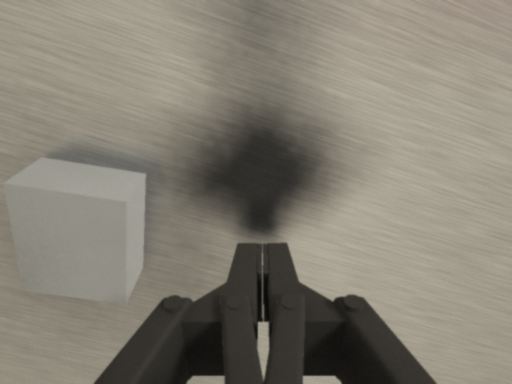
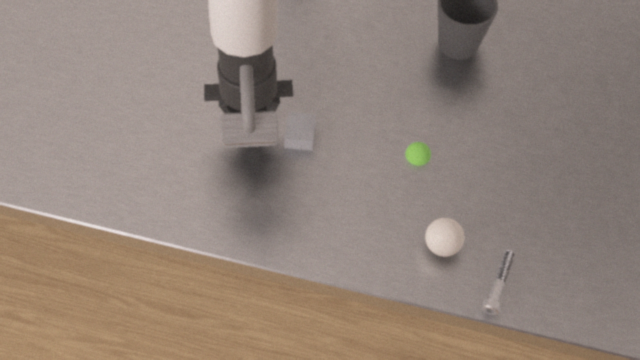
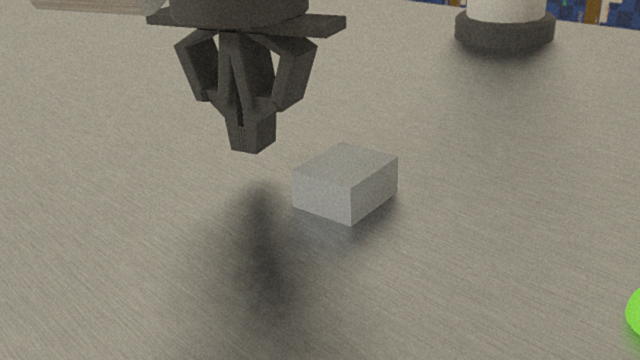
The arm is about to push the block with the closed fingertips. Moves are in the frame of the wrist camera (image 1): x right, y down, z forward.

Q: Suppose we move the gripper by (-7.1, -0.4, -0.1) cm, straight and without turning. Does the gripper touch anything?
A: Yes

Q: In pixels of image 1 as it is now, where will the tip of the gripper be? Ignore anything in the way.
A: (45, 256)

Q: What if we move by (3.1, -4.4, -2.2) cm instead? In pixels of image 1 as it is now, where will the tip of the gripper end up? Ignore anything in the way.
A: (381, 121)

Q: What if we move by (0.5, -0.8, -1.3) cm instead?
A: (278, 251)
